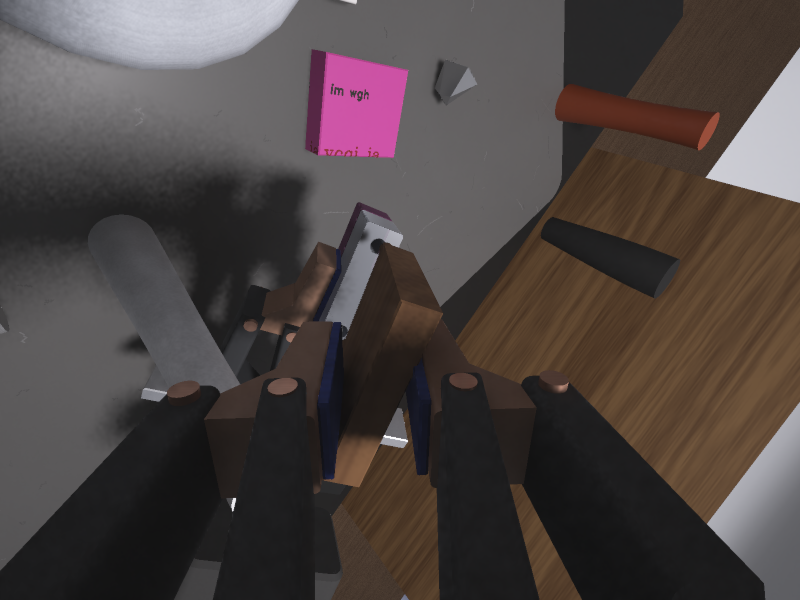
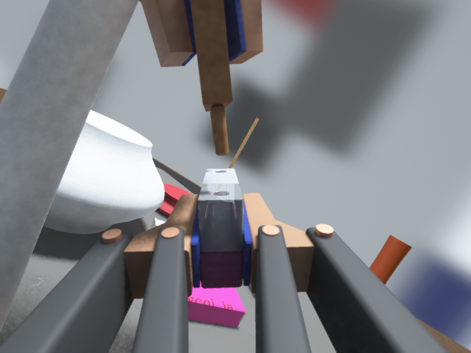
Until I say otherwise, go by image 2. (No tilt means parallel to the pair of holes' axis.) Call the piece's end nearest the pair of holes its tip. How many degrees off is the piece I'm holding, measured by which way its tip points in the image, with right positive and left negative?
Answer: 6°
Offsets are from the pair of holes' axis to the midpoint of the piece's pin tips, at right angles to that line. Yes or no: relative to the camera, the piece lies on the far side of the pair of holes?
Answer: Yes
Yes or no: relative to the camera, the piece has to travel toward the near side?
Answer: Yes
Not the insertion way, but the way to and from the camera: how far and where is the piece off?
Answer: 3.0 mm too far from the camera
